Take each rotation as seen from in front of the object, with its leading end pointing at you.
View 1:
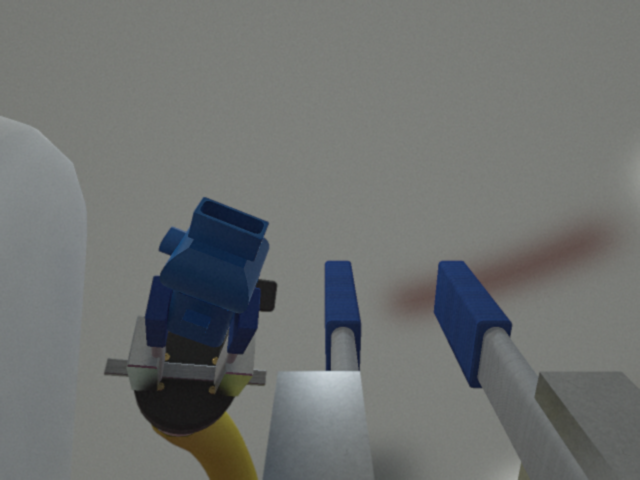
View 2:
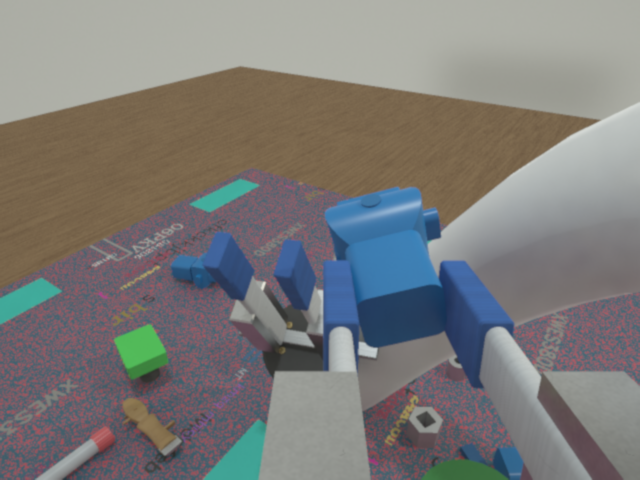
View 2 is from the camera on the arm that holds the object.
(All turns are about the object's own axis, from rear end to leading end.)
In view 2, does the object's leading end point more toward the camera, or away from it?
Away

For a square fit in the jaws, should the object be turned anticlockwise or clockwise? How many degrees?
14.5° anticlockwise
